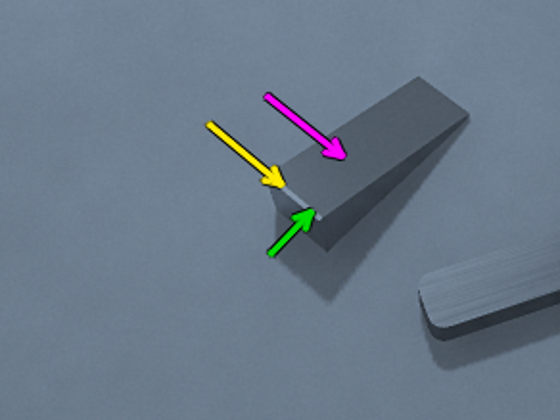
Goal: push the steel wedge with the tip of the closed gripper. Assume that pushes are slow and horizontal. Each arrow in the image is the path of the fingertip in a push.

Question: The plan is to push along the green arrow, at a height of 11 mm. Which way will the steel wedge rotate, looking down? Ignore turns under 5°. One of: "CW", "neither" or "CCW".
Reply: neither
